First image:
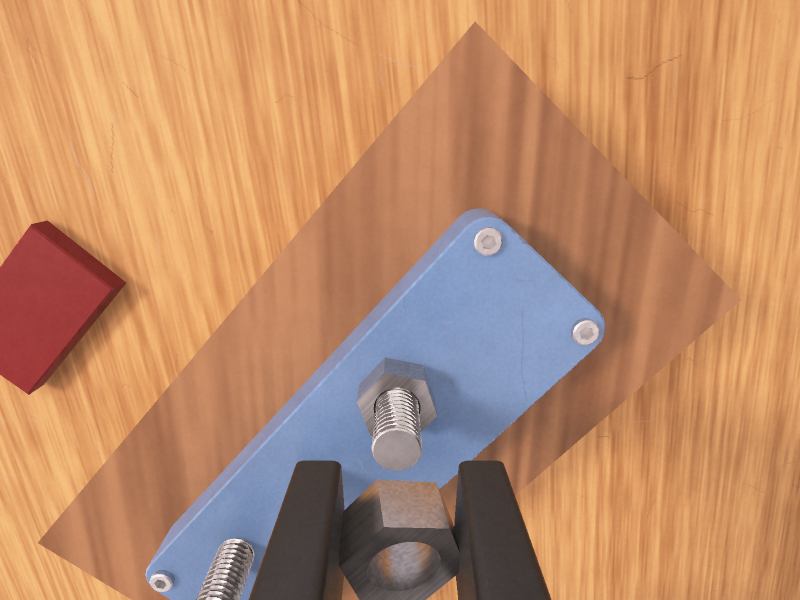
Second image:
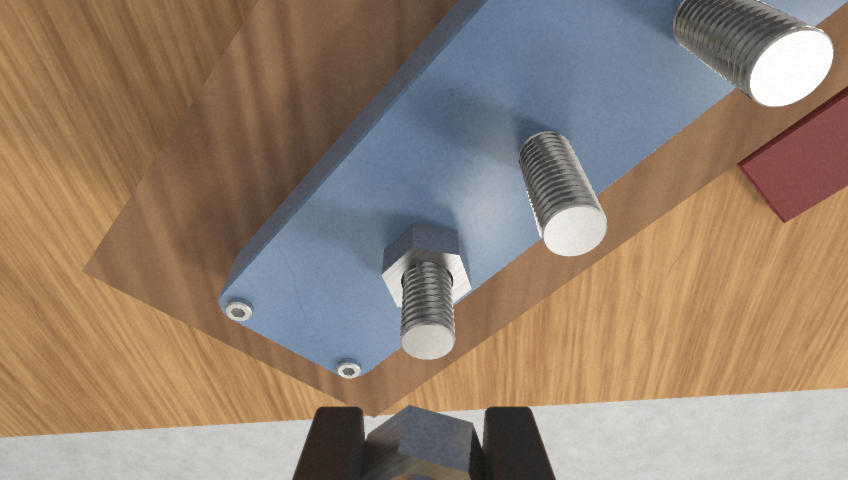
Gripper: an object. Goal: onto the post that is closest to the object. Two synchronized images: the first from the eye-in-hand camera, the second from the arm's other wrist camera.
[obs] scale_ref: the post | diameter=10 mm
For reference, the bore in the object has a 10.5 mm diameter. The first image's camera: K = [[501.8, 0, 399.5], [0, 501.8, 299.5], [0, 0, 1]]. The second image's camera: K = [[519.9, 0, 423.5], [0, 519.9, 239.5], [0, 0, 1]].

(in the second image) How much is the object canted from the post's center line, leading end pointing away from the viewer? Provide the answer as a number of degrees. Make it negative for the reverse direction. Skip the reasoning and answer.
10
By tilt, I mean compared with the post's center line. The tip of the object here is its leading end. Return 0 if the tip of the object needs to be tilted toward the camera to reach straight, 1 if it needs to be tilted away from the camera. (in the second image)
0
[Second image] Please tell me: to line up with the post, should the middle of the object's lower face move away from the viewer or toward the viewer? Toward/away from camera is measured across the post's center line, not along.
Toward
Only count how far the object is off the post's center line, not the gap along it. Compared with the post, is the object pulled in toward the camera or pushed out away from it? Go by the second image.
Pushed out
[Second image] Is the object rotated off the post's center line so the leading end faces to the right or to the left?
Right
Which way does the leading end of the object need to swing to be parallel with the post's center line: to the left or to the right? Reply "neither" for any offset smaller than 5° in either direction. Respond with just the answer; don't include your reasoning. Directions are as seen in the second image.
Left
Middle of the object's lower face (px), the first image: (395, 517)
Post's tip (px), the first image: (396, 450)
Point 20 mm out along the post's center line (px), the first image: (395, 526)
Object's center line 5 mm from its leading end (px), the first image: (400, 545)
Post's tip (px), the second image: (427, 342)
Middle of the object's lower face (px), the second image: (428, 449)
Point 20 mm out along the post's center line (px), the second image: (428, 447)
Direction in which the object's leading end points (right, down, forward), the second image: [0.15, -0.46, 0.87]
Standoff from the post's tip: 19 mm
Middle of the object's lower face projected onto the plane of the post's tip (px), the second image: (427, 347)
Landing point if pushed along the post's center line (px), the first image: (396, 445)
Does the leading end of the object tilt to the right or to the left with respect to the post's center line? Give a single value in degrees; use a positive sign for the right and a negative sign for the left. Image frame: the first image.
-9
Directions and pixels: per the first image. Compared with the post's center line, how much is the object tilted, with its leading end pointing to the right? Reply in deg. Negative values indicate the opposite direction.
-9
